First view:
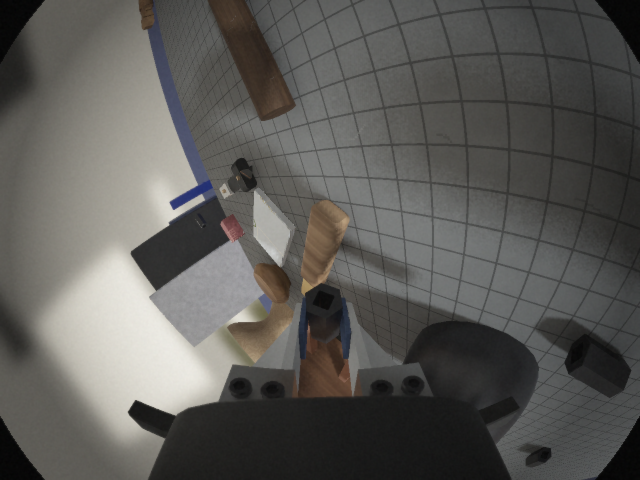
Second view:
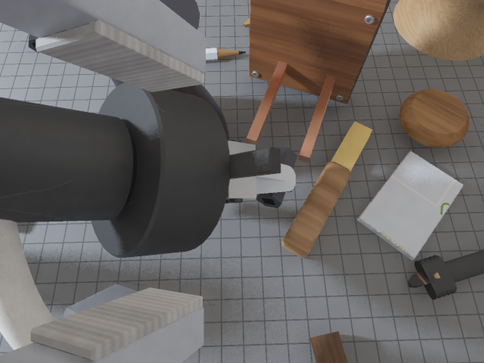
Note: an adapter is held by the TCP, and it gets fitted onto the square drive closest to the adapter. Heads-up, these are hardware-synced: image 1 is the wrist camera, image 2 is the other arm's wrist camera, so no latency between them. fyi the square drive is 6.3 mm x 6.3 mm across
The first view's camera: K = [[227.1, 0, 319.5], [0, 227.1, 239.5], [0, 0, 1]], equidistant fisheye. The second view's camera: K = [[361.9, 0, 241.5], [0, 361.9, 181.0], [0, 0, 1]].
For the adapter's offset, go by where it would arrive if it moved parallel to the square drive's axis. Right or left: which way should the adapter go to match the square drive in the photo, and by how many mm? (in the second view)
Right, 11.3 mm
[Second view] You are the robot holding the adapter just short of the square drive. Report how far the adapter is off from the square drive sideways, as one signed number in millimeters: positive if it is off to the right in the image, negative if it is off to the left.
-11.3 mm
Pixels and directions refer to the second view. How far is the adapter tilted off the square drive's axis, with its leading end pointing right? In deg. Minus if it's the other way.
-1
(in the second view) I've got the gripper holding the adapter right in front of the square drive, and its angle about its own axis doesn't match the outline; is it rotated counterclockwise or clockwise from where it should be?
It's rotated 20° counterclockwise from where it should be.
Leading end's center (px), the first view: [324, 329]
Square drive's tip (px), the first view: [308, 316]
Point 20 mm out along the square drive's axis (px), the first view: [306, 297]
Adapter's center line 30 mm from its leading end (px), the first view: [323, 303]
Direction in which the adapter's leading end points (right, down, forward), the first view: [0.03, 0.68, 0.73]
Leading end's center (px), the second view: [285, 153]
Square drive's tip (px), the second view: [303, 158]
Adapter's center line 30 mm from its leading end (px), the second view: [269, 197]
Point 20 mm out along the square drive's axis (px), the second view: [294, 188]
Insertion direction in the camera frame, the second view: [0.34, -0.85, 0.40]
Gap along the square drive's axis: 0.3 mm
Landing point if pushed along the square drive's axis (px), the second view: [285, 153]
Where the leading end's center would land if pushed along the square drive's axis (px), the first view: [324, 329]
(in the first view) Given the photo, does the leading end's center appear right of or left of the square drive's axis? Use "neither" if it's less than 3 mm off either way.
Right
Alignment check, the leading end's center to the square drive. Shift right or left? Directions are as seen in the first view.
Left
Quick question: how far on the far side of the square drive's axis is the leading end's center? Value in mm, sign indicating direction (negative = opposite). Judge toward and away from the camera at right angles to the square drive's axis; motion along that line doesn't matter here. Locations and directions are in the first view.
-8.0
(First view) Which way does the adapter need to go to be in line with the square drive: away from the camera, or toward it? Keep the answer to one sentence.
It needs to go away from the camera.
